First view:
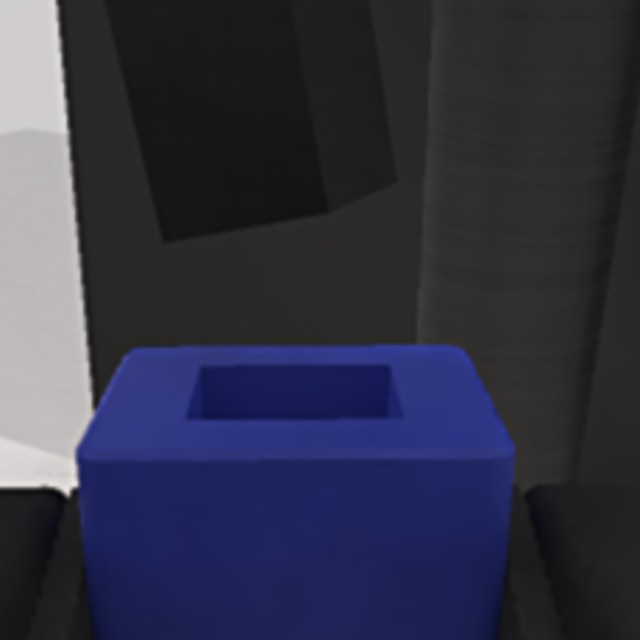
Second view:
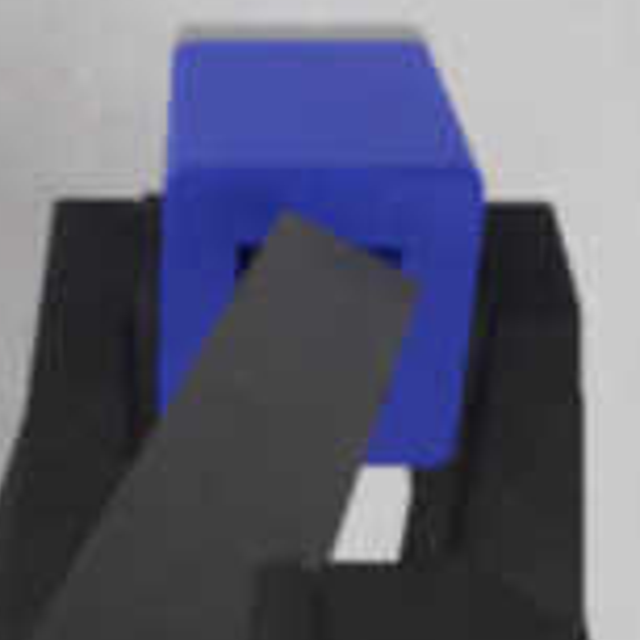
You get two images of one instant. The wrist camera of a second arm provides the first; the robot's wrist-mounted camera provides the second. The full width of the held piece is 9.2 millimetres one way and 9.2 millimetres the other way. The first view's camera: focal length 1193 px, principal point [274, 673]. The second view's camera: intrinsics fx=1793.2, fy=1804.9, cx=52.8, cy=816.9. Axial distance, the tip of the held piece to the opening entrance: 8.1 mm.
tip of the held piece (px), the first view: [283, 212]
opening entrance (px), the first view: [294, 390]
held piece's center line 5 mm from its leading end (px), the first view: [262, 106]
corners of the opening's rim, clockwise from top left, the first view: [200, 365], [389, 364], [404, 419], [184, 420]
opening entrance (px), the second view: [314, 325]
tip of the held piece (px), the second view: [316, 313]
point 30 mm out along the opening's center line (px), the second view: [344, 544]
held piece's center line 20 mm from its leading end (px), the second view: [258, 439]
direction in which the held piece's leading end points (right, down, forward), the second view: [0.27, -0.54, 0.80]
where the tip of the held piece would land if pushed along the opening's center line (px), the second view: [309, 266]
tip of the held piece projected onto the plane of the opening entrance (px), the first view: [284, 371]

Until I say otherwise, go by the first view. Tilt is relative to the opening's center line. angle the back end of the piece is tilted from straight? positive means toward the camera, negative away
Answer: -2.4°

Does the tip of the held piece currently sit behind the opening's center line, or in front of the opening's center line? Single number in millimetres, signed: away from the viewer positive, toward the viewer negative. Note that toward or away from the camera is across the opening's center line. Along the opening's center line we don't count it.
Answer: 3.9

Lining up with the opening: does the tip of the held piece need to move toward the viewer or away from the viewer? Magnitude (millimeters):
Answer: 3.9 mm toward

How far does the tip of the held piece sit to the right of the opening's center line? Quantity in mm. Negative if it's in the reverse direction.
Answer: -0.5

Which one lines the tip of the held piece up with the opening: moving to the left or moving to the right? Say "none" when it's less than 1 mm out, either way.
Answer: none

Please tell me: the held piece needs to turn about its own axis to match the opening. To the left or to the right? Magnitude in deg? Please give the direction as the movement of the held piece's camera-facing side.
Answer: 24.5° right

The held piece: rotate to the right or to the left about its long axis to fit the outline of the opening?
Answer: right

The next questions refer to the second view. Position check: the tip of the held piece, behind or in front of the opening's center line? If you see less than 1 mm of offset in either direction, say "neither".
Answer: in front

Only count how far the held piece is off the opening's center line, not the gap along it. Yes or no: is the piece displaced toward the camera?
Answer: Yes
